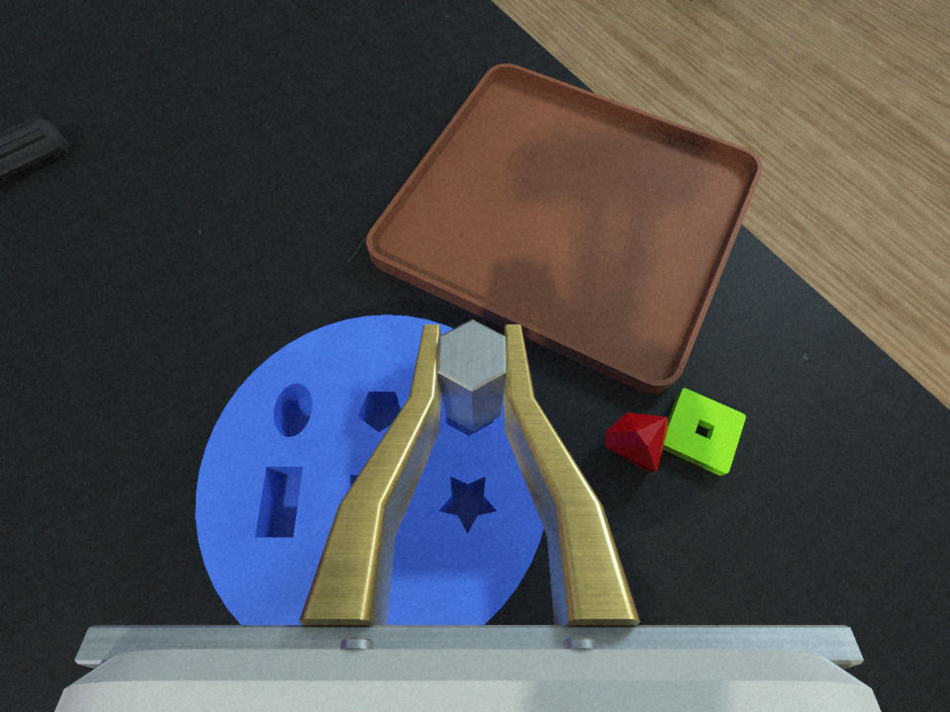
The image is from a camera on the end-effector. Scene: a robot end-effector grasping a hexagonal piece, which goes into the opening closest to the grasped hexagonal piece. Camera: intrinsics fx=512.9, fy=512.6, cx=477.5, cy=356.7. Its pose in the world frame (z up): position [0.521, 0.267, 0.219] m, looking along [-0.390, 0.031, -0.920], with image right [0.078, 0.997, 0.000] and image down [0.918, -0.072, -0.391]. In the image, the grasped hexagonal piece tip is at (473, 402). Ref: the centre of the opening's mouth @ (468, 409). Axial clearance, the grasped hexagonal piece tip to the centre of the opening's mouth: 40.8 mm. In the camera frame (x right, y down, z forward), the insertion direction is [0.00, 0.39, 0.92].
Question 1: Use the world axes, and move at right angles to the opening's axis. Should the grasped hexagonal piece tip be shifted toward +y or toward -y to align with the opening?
-y

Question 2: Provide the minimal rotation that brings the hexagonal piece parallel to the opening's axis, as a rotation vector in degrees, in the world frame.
[0, 0, 0]

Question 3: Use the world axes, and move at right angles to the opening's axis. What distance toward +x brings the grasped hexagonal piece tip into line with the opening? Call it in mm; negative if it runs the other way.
-10.3

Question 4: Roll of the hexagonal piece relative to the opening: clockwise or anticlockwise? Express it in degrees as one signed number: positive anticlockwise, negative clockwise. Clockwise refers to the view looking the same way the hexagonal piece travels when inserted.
0

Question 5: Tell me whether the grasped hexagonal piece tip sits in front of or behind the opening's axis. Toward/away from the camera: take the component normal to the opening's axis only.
In front

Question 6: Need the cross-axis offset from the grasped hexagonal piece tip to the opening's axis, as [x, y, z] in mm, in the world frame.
[-10.3, -1.5, 0.0]

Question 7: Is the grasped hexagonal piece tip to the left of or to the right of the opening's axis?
Right

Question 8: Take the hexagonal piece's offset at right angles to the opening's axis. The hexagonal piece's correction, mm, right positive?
-1.8 mm

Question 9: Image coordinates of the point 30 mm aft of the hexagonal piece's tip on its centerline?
(472, 366)

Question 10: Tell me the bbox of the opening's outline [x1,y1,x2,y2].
[444, 385, 491, 434]

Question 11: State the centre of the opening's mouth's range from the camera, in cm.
20.5 cm

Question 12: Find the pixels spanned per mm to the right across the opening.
2.5

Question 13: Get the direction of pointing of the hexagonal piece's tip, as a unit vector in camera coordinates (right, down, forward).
[0.00, 0.39, 0.92]

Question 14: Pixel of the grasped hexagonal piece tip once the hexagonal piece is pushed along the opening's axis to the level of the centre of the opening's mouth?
(474, 434)
